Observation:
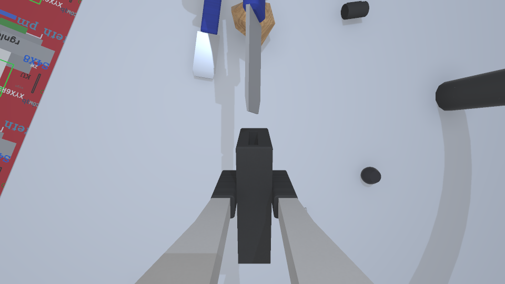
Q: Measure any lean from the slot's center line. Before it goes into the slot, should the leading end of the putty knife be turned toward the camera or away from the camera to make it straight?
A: away

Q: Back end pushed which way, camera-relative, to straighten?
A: Toward the camera.
